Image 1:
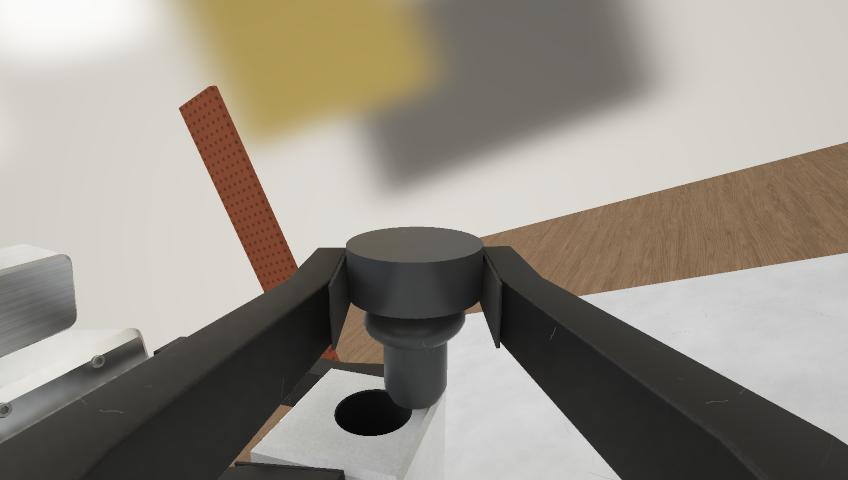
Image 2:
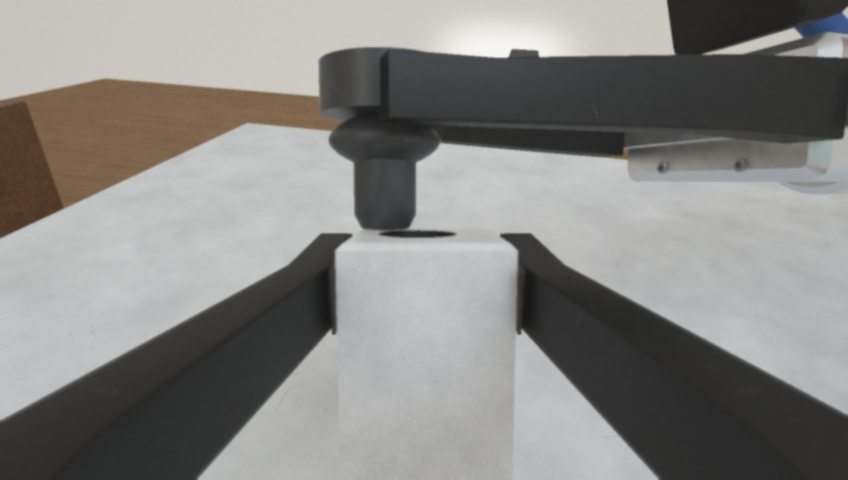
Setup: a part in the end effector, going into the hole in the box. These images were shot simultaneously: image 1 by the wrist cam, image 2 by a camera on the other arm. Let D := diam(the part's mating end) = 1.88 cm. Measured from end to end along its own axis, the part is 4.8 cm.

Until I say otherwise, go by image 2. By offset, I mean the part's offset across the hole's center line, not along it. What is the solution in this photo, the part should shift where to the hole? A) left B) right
B

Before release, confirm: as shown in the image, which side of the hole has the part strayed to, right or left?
Left

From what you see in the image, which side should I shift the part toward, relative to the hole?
The right

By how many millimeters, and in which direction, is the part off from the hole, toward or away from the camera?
10 mm away from the camera

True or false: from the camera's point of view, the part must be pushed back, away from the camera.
False

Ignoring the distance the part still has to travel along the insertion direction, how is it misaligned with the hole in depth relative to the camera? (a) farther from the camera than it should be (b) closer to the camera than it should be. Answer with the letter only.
a
